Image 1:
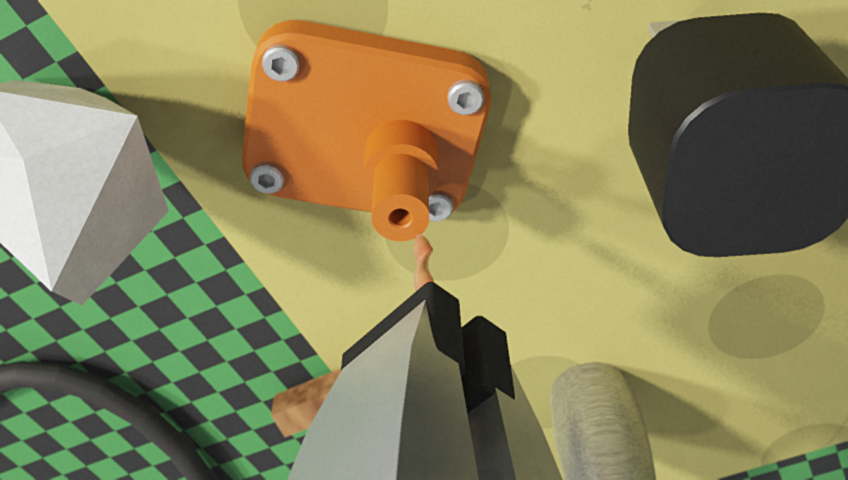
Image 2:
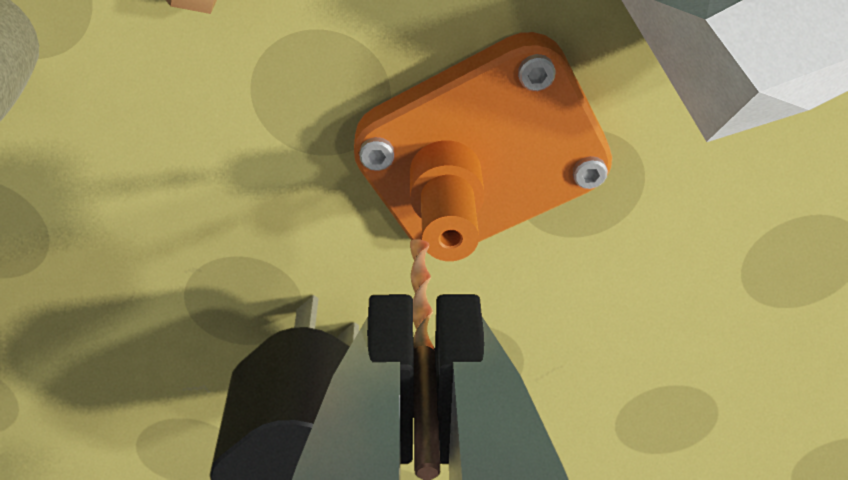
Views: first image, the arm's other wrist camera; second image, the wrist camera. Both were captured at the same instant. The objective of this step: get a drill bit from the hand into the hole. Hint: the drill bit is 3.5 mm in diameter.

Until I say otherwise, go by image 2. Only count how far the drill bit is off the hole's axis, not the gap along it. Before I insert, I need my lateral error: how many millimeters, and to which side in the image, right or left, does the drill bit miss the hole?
6 mm, left
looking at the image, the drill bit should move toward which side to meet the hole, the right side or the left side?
the right side
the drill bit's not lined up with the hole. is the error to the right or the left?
to the left
